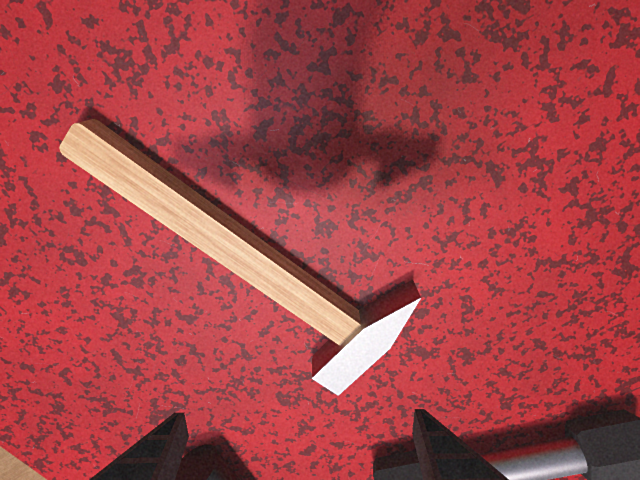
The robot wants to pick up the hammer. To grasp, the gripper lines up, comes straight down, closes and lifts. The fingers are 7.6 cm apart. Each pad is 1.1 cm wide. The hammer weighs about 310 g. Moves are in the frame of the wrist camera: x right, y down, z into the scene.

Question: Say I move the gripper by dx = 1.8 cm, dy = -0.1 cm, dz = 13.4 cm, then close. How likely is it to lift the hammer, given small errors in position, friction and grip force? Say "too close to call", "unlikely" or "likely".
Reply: likely

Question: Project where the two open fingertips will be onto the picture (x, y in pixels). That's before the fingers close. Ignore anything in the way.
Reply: (279, 332) and (394, 330)

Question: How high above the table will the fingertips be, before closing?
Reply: 0.6 cm
